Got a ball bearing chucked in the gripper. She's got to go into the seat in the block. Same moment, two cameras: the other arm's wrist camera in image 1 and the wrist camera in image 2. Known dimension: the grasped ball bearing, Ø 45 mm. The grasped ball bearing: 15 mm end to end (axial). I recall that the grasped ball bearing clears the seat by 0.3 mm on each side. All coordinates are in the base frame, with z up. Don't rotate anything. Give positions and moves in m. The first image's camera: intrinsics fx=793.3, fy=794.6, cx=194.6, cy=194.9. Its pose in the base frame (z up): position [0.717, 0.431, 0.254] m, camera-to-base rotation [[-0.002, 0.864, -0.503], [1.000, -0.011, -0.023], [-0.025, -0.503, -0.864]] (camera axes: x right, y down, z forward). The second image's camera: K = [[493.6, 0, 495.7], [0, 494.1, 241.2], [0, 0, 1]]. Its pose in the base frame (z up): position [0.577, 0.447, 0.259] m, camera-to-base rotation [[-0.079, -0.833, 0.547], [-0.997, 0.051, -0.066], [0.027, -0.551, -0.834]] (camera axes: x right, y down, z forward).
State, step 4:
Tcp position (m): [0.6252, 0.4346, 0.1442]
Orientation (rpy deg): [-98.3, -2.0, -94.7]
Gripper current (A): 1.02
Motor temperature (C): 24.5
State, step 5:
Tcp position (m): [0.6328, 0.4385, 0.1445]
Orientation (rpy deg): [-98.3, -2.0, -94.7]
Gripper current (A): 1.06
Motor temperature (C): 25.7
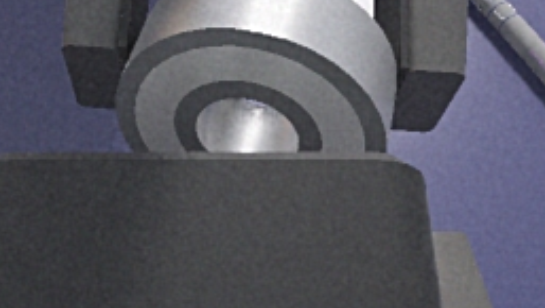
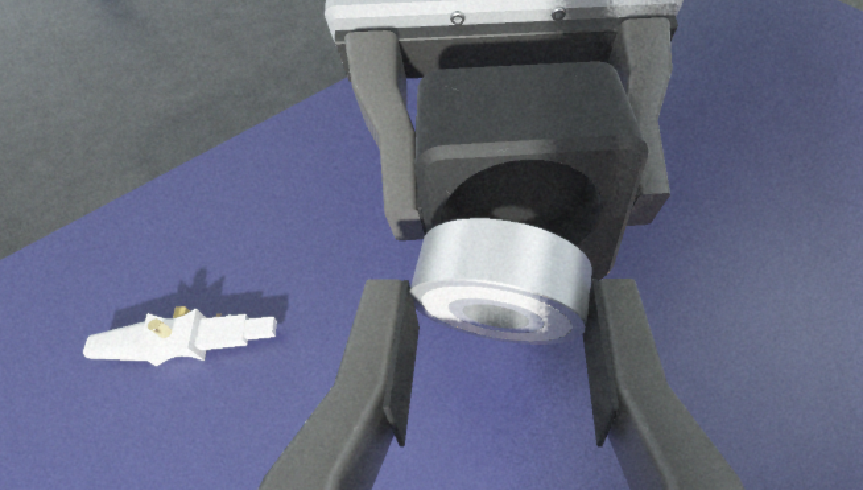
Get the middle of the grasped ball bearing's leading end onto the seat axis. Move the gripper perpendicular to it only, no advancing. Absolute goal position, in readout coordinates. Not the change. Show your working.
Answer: Now at [0.6328, 0.4385, 0.1445]
Move by [-0.0001, -0.0061, -0.0013]
x: 0.6328 - 0.0001 = 0.6327
y: 0.4385 - 0.0061 = 0.4324
z: 0.1445 - 0.0013 = 0.1432
So: [0.6327, 0.4324, 0.1432]
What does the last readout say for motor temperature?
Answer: 25.7 C
